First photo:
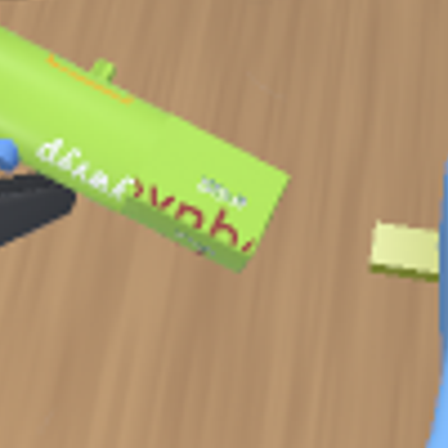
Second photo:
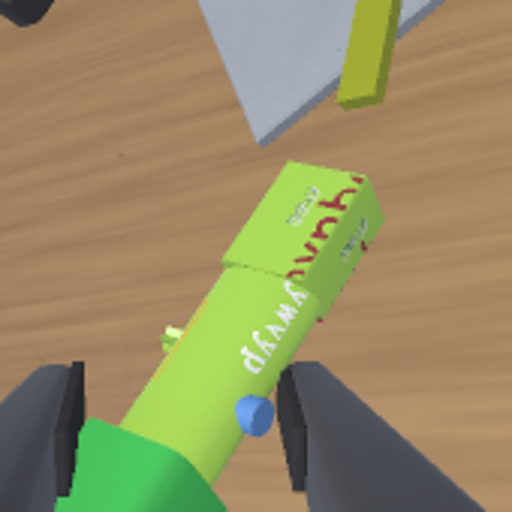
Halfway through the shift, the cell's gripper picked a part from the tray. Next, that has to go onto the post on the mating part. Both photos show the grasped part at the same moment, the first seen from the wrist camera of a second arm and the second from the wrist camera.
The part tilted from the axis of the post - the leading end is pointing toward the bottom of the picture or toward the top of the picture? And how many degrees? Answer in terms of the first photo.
18° down

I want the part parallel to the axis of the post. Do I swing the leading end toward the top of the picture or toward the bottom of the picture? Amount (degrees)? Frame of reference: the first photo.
18° up

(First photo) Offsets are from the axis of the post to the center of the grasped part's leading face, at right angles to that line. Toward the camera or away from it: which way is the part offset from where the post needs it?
Toward

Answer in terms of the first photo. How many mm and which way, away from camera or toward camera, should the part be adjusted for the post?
2 mm away from the camera.

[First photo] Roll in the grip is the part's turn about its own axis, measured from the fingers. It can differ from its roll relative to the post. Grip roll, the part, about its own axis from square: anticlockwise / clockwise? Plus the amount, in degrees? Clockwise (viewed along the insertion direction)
27° anticlockwise

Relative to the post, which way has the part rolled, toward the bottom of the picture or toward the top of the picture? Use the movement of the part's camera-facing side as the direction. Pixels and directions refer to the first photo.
Down

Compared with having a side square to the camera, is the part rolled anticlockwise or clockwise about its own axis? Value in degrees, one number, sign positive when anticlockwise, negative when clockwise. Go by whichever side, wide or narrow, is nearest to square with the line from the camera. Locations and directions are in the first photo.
20

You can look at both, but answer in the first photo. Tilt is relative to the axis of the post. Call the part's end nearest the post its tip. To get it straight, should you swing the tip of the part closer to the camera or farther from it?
closer

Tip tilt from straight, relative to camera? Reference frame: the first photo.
9° away from the camera.
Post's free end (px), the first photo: (372,246)
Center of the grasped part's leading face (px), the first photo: (264,225)
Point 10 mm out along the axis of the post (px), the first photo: (292,233)
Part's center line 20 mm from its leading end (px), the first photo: (120,151)
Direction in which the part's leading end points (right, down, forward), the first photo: [0.88, 0.46, 0.09]
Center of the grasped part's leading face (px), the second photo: (337,189)
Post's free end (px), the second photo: (359,102)
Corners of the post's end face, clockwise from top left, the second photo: (336,102), (374,94), (383,103), (345,111)
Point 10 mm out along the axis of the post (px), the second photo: (346,170)
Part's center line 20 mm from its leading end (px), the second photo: (257,313)
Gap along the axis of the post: 14 mm
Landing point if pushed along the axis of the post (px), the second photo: (355,95)
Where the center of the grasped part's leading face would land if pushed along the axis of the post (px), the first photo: (373,243)

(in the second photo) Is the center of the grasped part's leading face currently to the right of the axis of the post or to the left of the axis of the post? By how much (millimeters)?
1 mm left

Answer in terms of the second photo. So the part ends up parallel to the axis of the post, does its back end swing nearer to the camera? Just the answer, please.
No

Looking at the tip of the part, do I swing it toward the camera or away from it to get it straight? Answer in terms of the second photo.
Toward
